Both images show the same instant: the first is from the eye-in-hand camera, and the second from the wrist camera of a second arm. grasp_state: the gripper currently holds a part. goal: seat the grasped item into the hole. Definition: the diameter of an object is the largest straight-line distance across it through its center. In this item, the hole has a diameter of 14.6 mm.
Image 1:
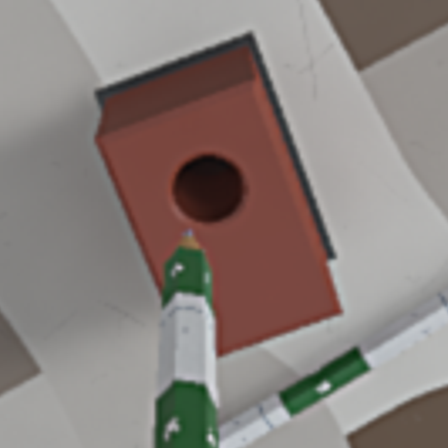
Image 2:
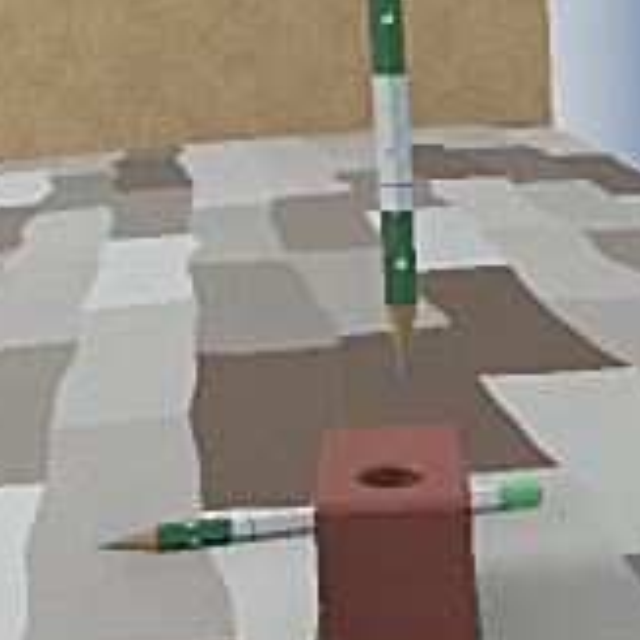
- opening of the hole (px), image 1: (208, 191)
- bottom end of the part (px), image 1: (187, 232)
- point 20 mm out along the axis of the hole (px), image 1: (209, 223)
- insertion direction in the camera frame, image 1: [0.01, -0.29, 0.96]
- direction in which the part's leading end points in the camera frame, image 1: [0.01, -0.29, 0.96]
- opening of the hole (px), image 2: (391, 474)
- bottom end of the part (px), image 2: (405, 378)
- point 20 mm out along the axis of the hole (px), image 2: (387, 392)
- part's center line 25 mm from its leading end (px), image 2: (399, 269)
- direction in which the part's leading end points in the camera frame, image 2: [0.07, 0.93, 0.36]
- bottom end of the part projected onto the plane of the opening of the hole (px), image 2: (409, 475)
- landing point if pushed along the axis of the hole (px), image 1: (188, 194)
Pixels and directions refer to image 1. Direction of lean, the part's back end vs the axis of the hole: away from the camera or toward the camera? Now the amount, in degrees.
0°
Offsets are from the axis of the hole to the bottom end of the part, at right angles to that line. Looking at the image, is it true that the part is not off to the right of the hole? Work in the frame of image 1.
Yes
